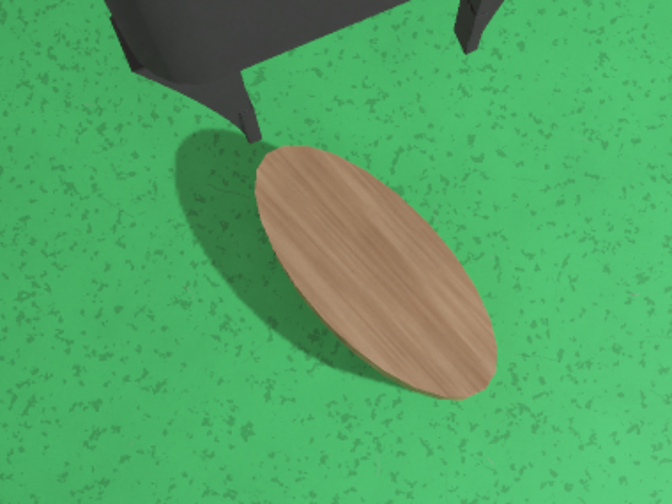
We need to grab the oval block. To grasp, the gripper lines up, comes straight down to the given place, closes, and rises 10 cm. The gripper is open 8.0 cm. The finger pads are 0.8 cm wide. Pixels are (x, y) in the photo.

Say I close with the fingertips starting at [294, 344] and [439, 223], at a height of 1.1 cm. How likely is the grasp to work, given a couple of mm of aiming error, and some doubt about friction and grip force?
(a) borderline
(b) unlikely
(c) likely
c
